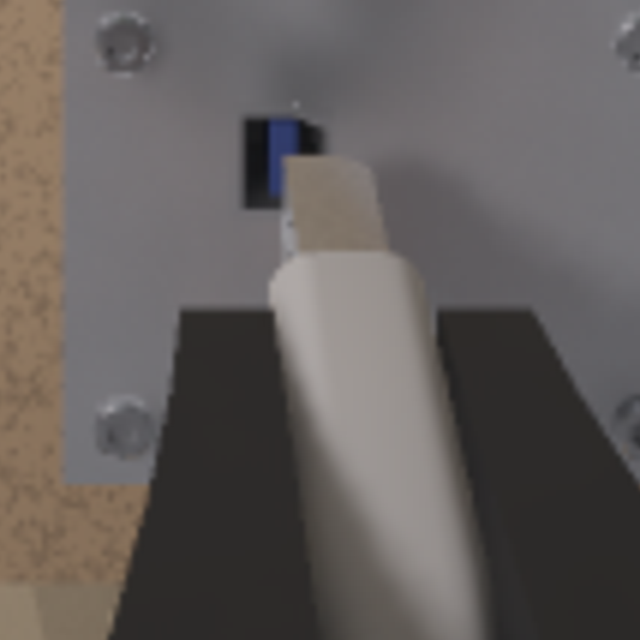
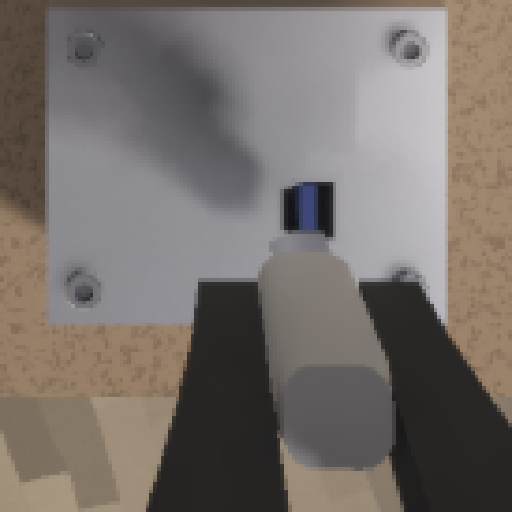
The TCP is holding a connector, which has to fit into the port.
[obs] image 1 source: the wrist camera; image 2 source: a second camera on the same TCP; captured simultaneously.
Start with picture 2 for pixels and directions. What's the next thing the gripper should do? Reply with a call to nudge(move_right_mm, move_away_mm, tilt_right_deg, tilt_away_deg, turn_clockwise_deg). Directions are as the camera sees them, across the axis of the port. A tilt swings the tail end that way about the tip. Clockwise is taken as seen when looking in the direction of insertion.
nudge(3.2, -1.6, -1, 12, 0)
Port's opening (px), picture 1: (283, 162)
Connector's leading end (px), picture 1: (326, 195)
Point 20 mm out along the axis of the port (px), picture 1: (303, 287)
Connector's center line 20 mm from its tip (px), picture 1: (359, 386)
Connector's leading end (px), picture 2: (297, 264)
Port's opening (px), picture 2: (308, 210)
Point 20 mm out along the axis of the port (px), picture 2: (327, 288)
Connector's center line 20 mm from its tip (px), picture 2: (312, 319)
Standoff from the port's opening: 10.2 mm
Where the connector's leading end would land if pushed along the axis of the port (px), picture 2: (289, 225)
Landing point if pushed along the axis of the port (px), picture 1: (314, 137)
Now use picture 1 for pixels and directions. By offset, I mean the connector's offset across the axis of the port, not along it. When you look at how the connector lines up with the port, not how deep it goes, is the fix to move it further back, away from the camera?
Yes
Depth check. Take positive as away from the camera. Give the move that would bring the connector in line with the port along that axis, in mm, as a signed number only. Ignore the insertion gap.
+1.7
